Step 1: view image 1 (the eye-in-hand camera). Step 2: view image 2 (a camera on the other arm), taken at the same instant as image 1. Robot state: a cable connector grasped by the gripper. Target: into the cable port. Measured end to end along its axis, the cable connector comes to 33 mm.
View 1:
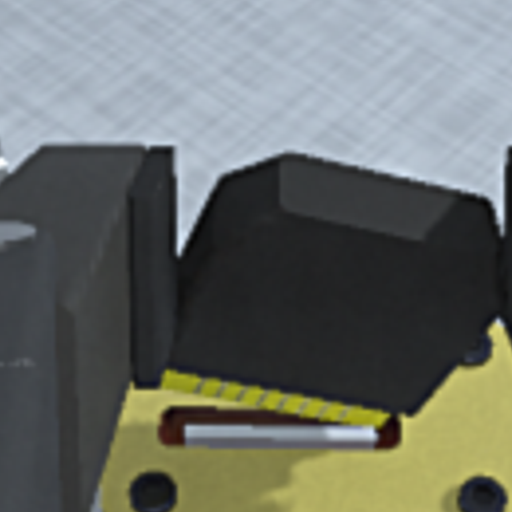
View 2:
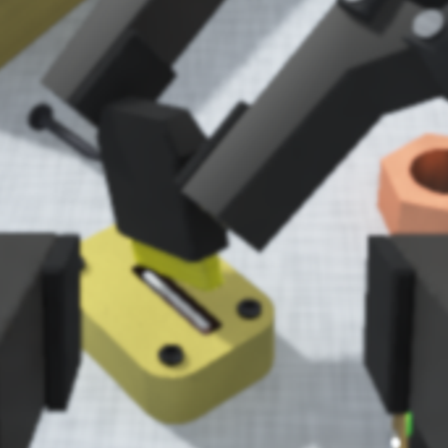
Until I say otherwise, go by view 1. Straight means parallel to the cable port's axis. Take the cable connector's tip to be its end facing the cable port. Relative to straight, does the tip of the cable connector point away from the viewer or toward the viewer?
away
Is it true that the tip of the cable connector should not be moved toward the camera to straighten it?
No
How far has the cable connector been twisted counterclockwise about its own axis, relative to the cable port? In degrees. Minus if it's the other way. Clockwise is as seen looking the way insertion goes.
+1
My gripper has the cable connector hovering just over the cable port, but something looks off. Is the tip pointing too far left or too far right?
Too far left.
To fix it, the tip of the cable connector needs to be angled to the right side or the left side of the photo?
It needs to be angled to the right side.
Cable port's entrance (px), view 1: (279, 428)
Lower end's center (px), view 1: (266, 388)
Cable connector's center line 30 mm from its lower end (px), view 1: (378, 220)
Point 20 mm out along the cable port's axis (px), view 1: (278, 307)
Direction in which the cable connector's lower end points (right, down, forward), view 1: [-0.32, 0.58, 0.75]
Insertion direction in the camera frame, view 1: [0.01, 0.69, 0.73]
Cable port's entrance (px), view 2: (175, 296)
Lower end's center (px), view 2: (177, 272)
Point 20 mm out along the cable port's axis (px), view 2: (169, 217)
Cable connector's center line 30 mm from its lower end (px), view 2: (147, 121)
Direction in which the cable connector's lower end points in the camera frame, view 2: [0.18, 0.91, 0.38]
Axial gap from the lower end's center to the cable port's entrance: 0.71 cm
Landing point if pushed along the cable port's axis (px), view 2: (179, 299)
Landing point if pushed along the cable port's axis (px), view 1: (267, 429)
